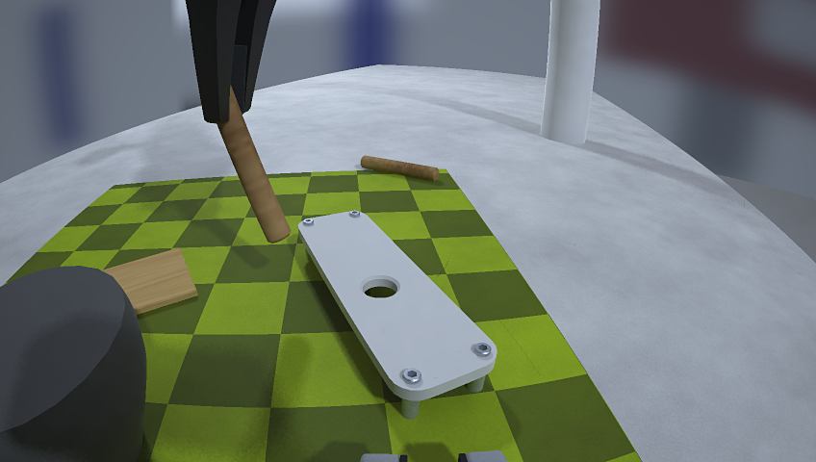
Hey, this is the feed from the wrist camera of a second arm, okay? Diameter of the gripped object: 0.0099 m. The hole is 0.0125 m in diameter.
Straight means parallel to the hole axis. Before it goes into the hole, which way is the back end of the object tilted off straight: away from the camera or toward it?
The back end is tilted 10° away from the camera.

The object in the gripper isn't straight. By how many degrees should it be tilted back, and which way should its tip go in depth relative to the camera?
10°, tip away from the camera

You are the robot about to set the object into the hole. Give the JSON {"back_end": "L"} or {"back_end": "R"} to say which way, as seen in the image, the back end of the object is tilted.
{"back_end": "L"}

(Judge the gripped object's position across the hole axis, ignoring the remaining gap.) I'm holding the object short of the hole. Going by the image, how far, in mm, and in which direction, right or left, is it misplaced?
35.3 mm, left

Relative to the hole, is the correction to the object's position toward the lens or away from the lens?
Toward the lens

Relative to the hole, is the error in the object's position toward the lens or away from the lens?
Away from the lens
